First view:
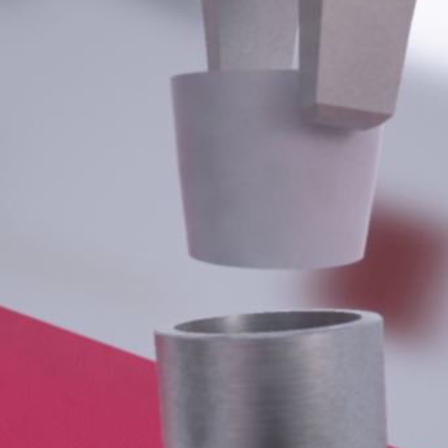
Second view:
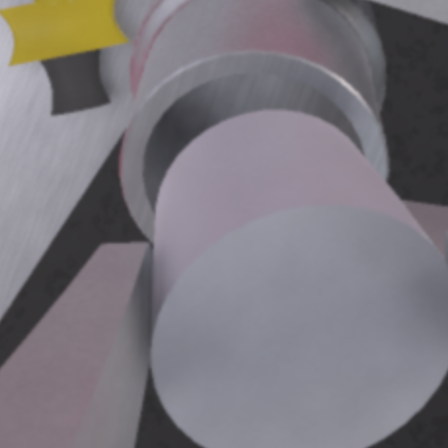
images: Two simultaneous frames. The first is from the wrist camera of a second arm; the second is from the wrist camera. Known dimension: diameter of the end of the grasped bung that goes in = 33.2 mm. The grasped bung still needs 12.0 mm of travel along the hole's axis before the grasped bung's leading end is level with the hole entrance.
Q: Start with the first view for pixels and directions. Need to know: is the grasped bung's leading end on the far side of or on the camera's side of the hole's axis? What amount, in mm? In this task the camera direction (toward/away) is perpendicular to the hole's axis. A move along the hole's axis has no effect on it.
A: Camera's side, 1.3 mm
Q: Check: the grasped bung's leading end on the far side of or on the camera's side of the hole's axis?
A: Camera's side
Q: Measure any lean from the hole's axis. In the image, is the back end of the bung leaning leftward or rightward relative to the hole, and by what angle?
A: Rightward, 4°
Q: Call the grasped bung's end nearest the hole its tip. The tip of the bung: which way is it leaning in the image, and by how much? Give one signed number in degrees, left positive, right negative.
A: 4°
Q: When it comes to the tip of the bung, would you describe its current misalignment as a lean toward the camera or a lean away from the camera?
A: Away
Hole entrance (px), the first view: [267, 320]
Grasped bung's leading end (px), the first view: [275, 252]
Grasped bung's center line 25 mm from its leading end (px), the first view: [278, 101]
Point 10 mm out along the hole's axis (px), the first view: [264, 264]
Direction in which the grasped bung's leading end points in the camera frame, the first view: [-0.01, 0.96, 0.28]
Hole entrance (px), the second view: [254, 174]
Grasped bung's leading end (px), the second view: [266, 209]
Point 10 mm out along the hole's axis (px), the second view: [252, 211]
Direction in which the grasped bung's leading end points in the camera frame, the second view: [-0.18, -0.35, 0.92]
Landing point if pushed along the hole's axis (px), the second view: [266, 165]
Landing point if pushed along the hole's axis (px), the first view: [279, 320]
